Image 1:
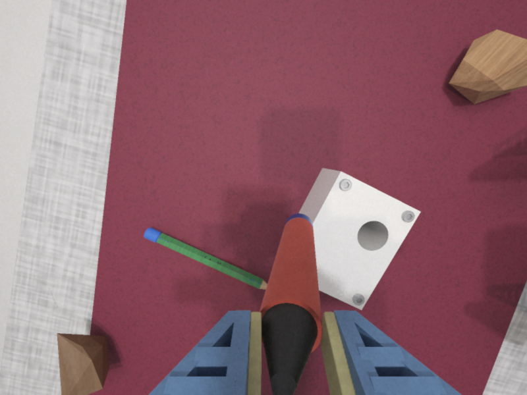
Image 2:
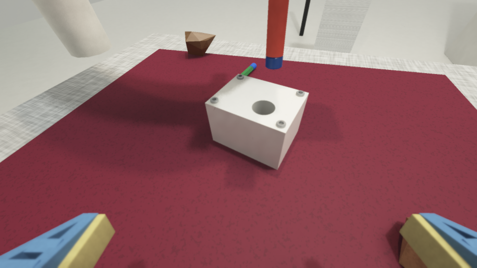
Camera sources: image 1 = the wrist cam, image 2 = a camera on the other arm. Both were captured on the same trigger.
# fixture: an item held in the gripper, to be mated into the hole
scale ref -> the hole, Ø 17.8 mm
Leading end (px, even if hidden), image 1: (299, 226)
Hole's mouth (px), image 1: (372, 235)
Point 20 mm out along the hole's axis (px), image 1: (389, 248)
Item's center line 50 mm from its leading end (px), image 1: (294, 267)
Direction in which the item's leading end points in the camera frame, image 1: [0.16, -0.17, 0.97]
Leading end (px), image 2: (273, 67)
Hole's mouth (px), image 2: (263, 107)
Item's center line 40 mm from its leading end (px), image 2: (277, 11)
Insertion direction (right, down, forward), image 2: [0.04, 0.68, 0.73]
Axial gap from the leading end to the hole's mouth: 0.010 m
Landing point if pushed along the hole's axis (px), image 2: (272, 77)
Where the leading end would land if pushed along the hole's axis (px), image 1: (296, 221)
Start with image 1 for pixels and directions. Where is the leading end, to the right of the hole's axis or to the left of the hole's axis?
Left
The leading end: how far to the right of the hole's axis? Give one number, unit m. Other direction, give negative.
-0.044
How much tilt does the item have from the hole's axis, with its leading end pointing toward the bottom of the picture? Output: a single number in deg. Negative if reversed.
-1
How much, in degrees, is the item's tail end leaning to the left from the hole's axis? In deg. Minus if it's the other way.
9
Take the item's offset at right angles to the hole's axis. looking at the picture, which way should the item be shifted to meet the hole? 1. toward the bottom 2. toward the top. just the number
1
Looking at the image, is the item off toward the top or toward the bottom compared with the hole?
It's off toward the top of the image.
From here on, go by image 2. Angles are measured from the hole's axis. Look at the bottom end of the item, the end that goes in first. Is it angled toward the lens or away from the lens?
toward
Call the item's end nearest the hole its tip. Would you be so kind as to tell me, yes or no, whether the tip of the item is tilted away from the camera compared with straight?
No
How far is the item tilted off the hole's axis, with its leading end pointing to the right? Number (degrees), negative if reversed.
2
